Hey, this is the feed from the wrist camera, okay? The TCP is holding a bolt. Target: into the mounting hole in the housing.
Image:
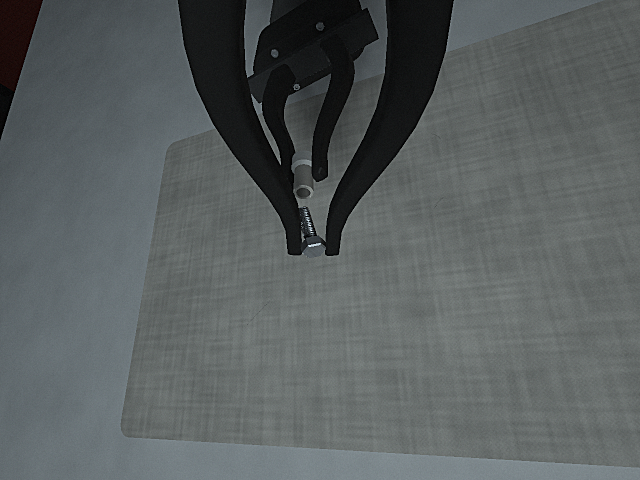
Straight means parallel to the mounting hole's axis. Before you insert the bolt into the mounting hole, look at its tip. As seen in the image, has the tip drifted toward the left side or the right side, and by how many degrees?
The left side, 14 degrees

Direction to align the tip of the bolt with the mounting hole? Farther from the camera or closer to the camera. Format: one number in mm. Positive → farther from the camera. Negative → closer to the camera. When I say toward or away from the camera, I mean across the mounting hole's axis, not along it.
-1.7

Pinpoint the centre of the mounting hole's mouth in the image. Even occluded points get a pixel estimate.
(303, 192)

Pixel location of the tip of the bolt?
(302, 210)

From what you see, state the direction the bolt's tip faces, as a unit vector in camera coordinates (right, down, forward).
[-0.24, -0.78, 0.57]

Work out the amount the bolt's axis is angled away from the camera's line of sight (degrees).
50

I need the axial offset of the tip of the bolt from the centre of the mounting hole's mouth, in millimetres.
9.3

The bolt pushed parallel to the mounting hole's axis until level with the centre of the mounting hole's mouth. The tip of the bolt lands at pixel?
(303, 195)

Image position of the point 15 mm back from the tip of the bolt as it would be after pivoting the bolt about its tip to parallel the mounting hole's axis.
(301, 237)
